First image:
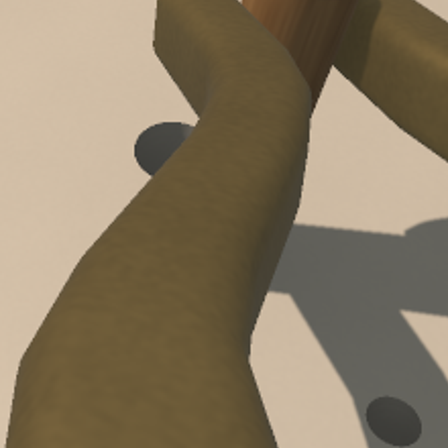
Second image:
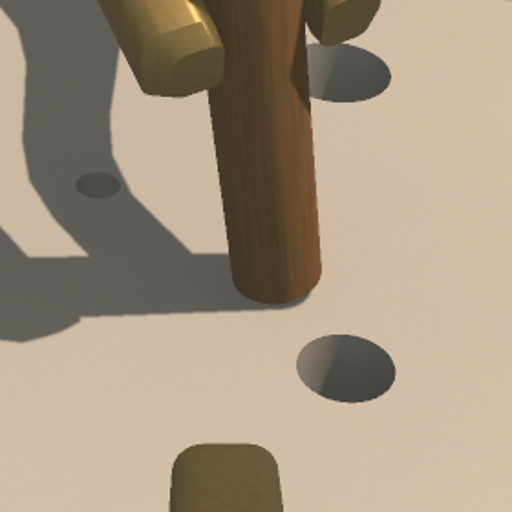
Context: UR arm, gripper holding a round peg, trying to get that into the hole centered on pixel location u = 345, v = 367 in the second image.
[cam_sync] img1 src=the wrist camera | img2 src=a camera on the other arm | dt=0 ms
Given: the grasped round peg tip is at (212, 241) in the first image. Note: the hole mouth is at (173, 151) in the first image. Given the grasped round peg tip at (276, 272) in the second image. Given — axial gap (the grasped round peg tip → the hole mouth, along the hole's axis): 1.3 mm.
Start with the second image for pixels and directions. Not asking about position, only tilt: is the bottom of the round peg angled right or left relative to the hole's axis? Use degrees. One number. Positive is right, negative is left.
8
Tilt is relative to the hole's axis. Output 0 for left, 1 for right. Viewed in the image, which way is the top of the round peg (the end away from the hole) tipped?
0
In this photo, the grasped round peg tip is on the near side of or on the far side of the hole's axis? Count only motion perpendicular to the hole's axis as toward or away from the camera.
far side
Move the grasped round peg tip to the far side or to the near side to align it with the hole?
near side
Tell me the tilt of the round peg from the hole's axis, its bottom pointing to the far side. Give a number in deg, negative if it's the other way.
6
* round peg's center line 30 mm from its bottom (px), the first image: (273, 70)
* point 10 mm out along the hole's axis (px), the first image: (174, 102)
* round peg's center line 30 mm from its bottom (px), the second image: (254, 47)
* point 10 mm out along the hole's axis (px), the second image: (357, 295)
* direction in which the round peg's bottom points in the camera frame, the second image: [0.09, 0.63, 0.77]
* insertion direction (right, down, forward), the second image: [-0.07, 0.69, 0.72]
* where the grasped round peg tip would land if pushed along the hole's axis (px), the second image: (275, 280)
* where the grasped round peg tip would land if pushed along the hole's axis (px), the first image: (212, 247)
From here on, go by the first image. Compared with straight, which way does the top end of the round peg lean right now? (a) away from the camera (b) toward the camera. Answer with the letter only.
a
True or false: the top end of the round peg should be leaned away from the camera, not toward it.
False
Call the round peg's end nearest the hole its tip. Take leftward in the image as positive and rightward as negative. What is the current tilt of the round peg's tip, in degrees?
10°
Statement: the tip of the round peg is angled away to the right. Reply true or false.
false
